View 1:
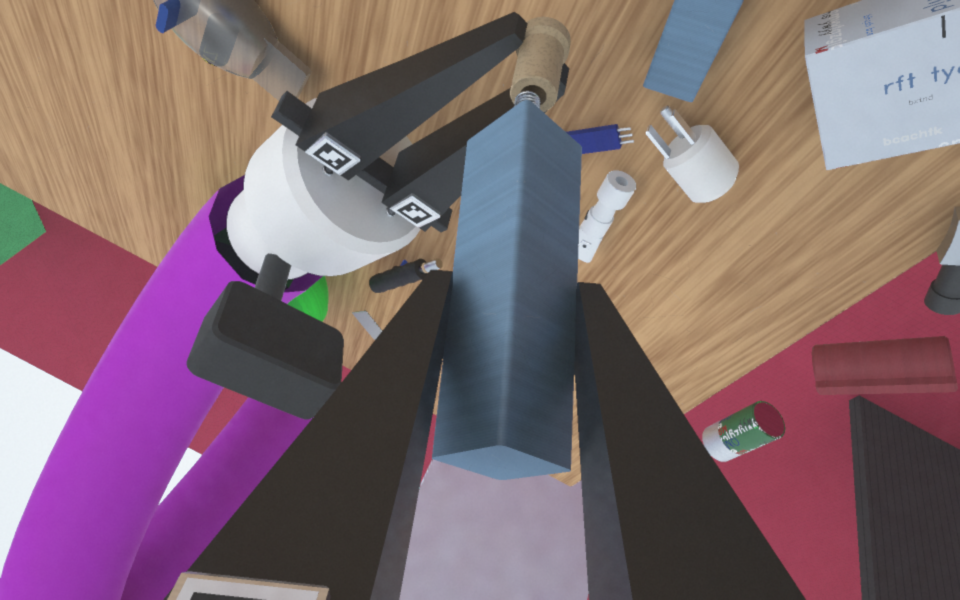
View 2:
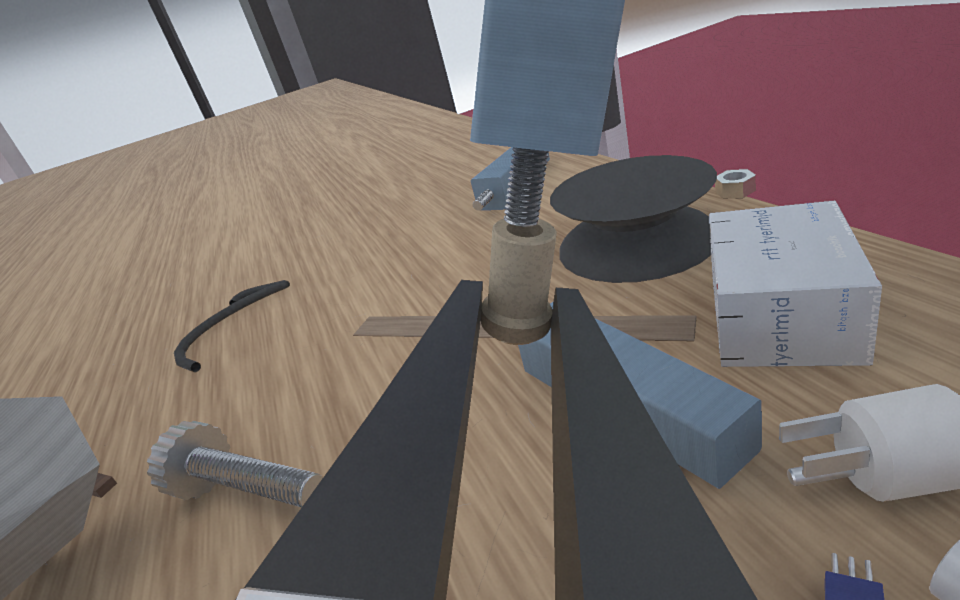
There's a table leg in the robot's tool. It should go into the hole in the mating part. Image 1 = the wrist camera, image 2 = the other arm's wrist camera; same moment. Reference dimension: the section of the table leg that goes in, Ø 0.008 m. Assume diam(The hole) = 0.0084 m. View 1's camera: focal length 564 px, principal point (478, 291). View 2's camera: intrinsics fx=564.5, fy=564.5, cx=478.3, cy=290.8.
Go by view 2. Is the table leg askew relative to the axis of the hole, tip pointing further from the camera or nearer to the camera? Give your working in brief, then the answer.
If it were straight, the table leg would be seen about 65° from end-on
It's seen about 70° from end-on
Its back end leans 70 - 65 = 5° further from the camera, so its tip points nearer to the camera
Answer: Nearer

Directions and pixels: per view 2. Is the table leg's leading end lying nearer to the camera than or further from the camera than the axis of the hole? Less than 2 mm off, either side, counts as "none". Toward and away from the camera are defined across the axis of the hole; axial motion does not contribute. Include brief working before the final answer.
View 2: tip at (520, 220), hole at (524, 228)
View 1: tip at (527, 100), hole at (533, 95)
Let g be the gap along the axis, d the offset away from view 2's camera, and s the offset to the right in view 2
s ≈ -1.0 mm
In view 2 it looks 1.7 mm out along the axis: 0.9 g + 0.44 d = 1.7
In view 1 it looks 1.7 mm out along the axis: 0.67 g - 0.56 d + 0.49 s = 1.7
Solving: g = 2.4 mm, d = -1.0 mm
Answer: none

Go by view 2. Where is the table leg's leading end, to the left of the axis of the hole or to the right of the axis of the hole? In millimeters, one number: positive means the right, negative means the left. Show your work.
Tip at (520, 220), hole at (524, 228)
Gap along the axis ≈ 2.4 mm
Pushed straight in, it lands at (520, 230)
Its miss has a component of 4.5 px to the left
Scale that way ≈ 4.4 px/mm
Offset = 4.5 / 4.4 = 1.0 mm
Answer: -1.0
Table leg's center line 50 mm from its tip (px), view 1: (517, 231)
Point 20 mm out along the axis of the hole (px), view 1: (524, 143)
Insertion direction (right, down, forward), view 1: [0.18, -0.86, 0.47]
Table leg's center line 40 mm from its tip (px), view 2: (548, 25)
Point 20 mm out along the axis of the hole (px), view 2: (533, 142)
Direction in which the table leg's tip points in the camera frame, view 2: [-0.10, 0.88, 0.47]
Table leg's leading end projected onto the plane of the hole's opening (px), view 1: (528, 95)
